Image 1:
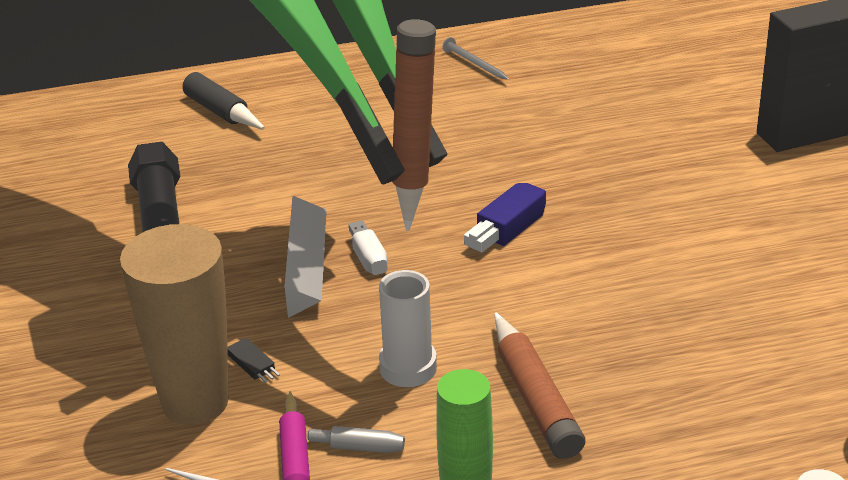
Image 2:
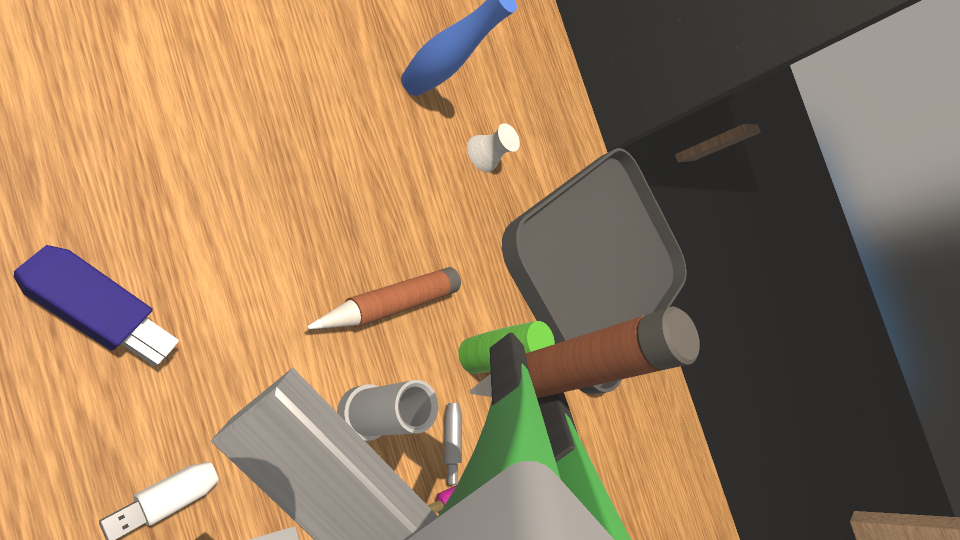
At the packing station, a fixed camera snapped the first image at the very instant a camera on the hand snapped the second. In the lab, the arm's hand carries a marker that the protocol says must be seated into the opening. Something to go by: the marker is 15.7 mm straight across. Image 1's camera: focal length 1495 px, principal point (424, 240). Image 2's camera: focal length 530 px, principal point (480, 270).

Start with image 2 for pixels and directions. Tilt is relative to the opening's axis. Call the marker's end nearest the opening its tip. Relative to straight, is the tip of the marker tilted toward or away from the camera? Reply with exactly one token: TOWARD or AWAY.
AWAY
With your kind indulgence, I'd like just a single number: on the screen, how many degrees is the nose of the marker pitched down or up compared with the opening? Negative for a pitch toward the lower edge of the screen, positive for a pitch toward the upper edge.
-4°
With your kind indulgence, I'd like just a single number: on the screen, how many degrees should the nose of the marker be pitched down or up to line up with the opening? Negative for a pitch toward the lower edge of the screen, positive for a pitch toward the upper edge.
+4°
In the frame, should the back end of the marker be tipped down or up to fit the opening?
down
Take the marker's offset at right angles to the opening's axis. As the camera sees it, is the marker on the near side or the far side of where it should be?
the far side
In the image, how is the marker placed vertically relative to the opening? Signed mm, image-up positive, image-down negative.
+2.9 mm
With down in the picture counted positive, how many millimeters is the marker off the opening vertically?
-2.9 mm
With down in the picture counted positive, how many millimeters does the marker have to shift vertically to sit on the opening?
2.9 mm
